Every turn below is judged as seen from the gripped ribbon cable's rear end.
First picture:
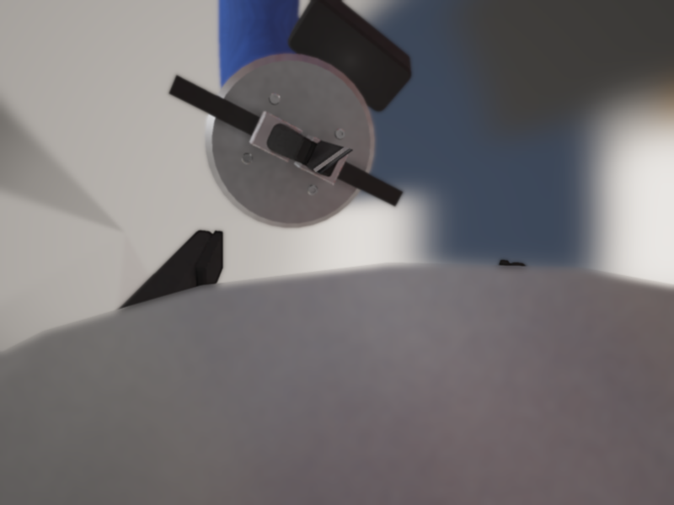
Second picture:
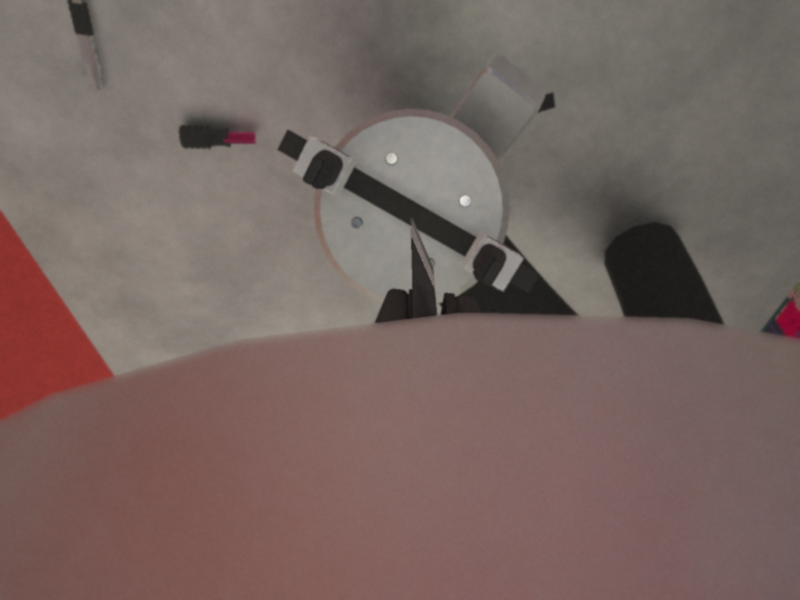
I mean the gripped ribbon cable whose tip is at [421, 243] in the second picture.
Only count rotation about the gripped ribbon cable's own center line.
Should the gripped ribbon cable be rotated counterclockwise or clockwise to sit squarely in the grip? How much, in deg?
Clockwise, 29°

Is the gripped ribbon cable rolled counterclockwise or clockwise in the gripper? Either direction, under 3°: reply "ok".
Counterclockwise
